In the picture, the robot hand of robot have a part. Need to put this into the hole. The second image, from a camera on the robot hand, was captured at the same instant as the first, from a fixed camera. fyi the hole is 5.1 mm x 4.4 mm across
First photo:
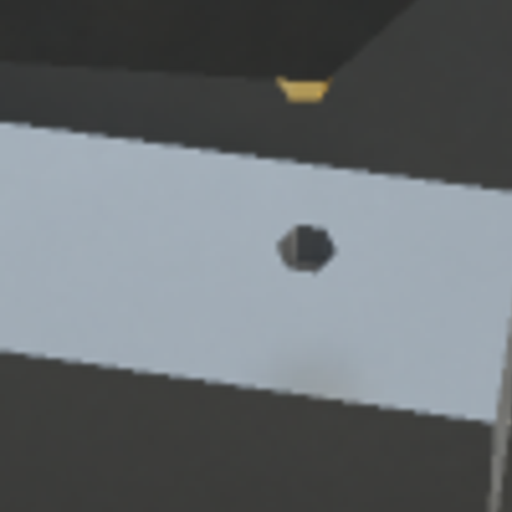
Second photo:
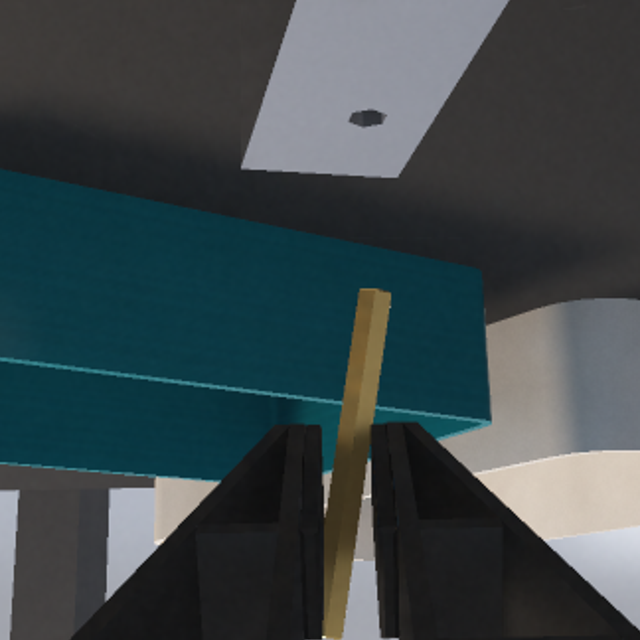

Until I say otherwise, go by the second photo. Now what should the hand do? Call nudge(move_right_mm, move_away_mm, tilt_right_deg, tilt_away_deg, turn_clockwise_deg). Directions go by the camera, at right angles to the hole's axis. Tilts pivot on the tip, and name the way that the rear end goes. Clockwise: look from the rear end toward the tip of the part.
nudge(-0.2, -0.1, 10, -6, 13)
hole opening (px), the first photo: (306,248)
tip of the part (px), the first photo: (303,79)
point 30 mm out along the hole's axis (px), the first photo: (301,21)
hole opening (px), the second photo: (367,118)
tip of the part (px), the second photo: (375,291)
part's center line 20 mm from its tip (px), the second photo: (351,460)
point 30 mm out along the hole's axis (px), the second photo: (376,351)
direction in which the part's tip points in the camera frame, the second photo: [0.15, -0.96, 0.22]
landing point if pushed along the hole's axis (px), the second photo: (369,118)
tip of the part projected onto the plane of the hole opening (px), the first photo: (307,246)
